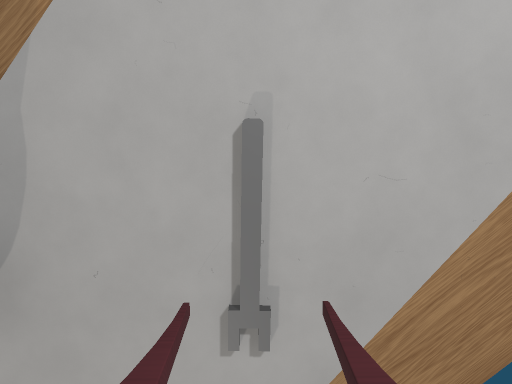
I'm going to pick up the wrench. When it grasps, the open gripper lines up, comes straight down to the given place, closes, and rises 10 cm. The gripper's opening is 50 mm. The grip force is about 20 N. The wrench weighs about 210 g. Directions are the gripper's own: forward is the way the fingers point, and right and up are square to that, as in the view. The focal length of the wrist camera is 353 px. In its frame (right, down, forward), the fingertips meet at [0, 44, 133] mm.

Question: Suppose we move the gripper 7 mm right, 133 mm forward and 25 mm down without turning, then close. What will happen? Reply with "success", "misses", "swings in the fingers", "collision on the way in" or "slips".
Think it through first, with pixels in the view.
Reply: Open fingertips: [232, 250] and [297, 249]
Their height above the table: 2 mm
Way in: clear.
The fingers overlap it by 7 mm from their tips.
Width at the pads: 14 mm
Once gripped, the pads press on it head-on.
Weight: about 210 g
Center of mass: [250, 250], 1 mm horizontally from the middle of where it's gripped
The pads can hold that.
Answer: success

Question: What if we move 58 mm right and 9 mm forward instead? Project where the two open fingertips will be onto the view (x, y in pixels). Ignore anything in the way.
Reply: [337, 295] and [461, 294]

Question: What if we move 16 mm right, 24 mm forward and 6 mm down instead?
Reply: [235, 293] and [346, 292]
